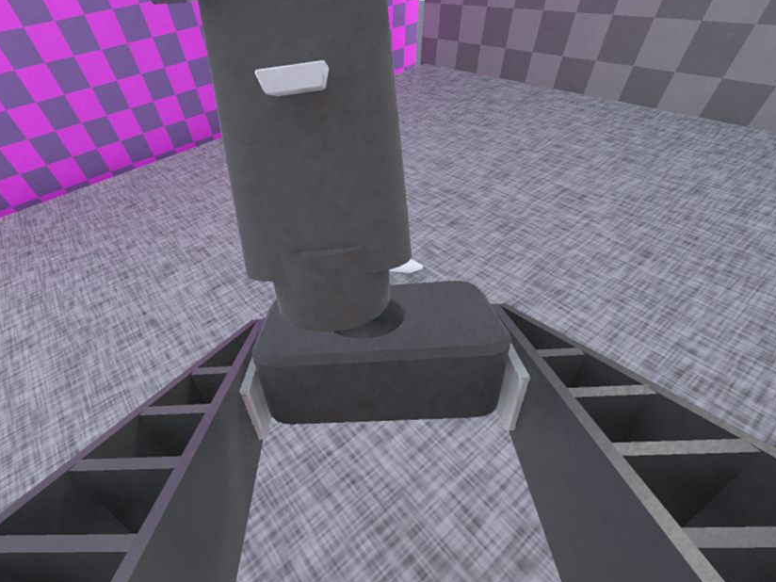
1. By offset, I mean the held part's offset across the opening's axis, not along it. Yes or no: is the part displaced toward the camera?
Yes
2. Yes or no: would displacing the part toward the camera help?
No
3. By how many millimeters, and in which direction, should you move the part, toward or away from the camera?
17 mm away from the camera
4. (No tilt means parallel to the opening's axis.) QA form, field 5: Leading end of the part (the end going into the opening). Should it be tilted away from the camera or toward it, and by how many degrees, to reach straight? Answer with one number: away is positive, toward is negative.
2°
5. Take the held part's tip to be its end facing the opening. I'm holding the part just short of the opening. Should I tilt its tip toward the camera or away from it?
Away from the camera.
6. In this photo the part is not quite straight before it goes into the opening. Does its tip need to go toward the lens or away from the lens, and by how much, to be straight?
Away from the lens, 2°
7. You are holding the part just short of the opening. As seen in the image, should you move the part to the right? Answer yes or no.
Yes
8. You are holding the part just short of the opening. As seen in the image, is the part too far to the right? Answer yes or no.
No
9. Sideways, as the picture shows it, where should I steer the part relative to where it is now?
Further right
